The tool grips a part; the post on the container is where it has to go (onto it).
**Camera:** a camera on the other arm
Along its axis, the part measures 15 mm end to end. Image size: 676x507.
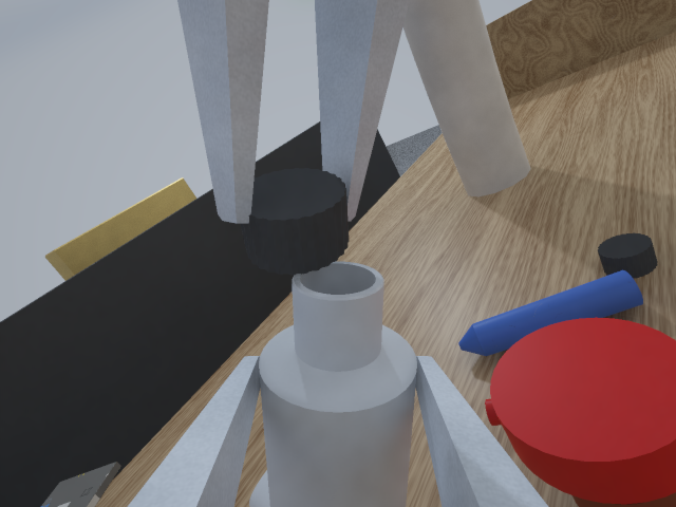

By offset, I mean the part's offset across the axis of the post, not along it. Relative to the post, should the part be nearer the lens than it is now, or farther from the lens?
Nearer
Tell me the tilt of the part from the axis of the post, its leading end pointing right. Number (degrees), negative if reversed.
+4.3
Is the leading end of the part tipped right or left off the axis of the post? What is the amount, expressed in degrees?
Right, 4.3 degrees
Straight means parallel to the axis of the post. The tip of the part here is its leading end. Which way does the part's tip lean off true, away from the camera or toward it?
Away
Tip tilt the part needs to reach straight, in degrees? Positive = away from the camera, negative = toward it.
-15.1°
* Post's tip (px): (337,277)
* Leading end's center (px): (298,242)
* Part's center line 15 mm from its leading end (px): (290,192)
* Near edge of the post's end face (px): (340,297)
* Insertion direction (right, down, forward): [0.00, 0.94, 0.35]
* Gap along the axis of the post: 5 mm
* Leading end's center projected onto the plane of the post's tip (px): (298,260)
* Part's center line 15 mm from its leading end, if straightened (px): (296,186)
